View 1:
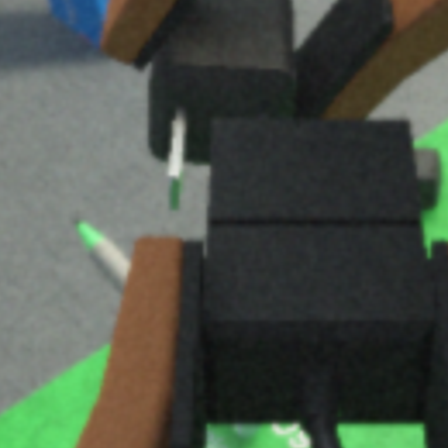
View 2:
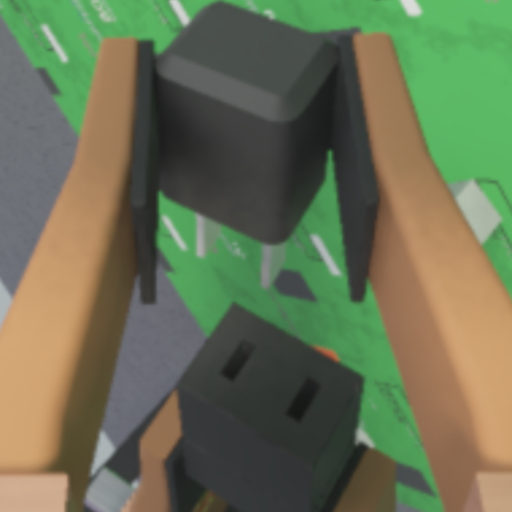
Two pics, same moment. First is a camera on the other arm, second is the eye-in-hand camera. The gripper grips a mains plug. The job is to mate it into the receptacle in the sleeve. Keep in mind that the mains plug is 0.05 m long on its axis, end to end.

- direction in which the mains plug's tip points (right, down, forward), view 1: [0.00, 0.59, -0.80]
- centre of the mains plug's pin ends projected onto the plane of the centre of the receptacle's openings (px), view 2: (240, 285)
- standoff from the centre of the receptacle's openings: 8 mm
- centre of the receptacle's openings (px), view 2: (270, 379)
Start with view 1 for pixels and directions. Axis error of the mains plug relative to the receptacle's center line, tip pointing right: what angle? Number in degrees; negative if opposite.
0.1
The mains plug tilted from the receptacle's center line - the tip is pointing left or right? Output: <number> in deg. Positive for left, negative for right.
-0.1
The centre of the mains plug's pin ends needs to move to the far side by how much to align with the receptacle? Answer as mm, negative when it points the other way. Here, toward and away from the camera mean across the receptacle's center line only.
-13
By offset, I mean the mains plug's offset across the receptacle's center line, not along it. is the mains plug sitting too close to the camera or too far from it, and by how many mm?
too far from the camera, 13 mm
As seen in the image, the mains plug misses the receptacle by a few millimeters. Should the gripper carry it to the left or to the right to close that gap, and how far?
To the right, 13 mm
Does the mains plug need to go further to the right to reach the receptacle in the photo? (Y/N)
Y
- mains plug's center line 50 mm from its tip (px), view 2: (248, 47)
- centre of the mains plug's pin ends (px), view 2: (240, 260)
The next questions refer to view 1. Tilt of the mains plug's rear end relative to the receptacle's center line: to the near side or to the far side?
far side
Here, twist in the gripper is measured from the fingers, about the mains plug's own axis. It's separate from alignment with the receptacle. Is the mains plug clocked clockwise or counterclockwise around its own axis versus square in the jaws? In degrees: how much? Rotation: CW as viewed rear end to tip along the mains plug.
clockwise, 29.9°
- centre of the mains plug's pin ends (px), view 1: (216, 197)
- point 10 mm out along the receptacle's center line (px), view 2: (270, 349)
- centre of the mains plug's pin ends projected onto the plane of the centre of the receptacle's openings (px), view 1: (214, 235)
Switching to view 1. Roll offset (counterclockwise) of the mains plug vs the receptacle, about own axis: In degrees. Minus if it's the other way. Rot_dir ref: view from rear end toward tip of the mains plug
3.7
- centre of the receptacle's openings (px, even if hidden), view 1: (310, 169)
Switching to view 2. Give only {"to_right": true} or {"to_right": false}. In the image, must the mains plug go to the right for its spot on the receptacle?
{"to_right": true}
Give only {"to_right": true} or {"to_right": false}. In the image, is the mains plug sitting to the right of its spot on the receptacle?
{"to_right": false}
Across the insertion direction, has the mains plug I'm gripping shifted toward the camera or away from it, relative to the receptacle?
It has shifted away from the camera.
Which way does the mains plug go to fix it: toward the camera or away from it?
Toward the camera, 18 mm.
